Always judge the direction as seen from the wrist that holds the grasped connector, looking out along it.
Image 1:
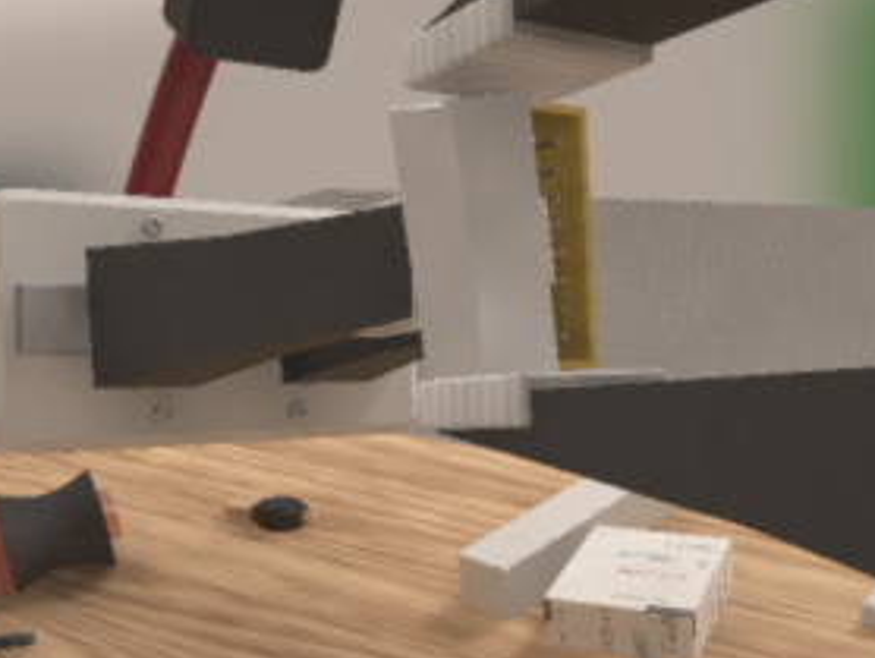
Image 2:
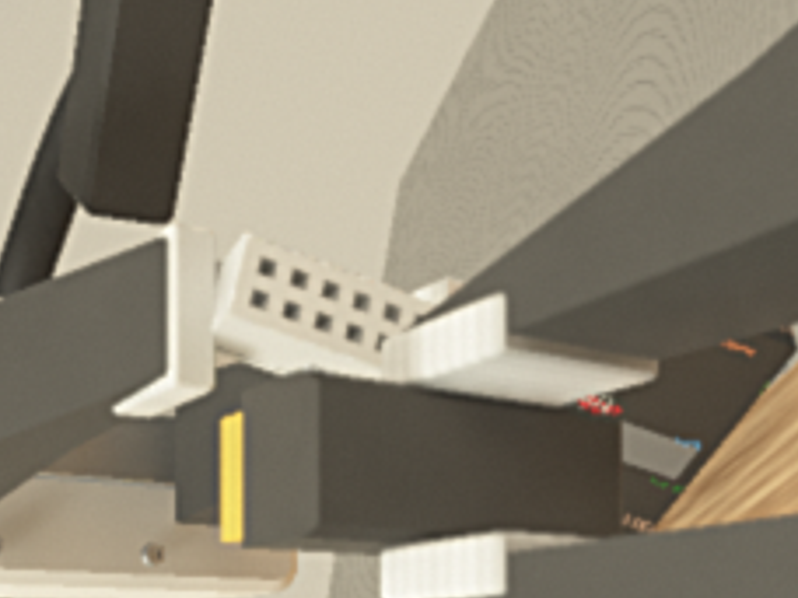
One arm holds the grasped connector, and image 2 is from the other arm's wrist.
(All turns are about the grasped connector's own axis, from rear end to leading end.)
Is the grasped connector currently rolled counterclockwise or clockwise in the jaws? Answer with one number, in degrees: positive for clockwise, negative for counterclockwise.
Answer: -13
